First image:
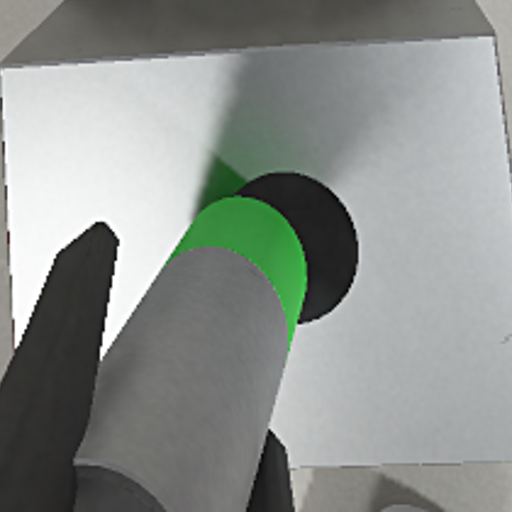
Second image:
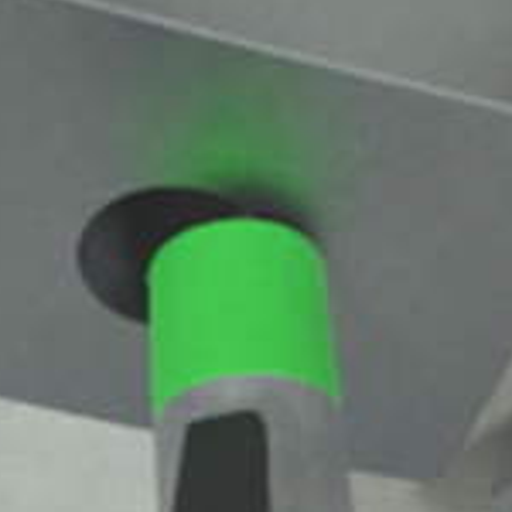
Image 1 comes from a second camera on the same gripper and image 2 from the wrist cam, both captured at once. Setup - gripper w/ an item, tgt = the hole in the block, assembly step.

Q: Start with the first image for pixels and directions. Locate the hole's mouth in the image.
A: [287, 247]

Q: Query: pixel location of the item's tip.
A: [242, 268]

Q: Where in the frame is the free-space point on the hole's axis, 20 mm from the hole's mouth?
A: [280, 368]

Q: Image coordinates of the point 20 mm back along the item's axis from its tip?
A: [202, 357]

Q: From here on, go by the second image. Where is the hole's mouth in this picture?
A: [173, 259]

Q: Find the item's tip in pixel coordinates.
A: [236, 272]

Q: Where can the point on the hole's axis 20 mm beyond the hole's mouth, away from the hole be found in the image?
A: [170, 436]

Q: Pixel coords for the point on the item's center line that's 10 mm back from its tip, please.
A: [243, 370]

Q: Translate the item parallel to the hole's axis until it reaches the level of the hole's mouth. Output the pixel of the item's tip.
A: [235, 262]

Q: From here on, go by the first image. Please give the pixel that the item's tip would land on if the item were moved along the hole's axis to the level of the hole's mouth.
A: [243, 261]

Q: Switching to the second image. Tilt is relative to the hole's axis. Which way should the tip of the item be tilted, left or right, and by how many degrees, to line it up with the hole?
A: Right, 2 degrees

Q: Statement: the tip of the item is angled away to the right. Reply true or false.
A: false

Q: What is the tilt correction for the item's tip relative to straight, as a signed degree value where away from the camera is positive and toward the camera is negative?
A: +10°

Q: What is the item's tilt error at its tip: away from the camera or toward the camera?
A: The tip is off by 10° toward the camera.

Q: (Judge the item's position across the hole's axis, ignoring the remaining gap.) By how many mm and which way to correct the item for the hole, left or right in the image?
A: 5.2 mm left

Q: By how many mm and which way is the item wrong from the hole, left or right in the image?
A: 5.2 mm right
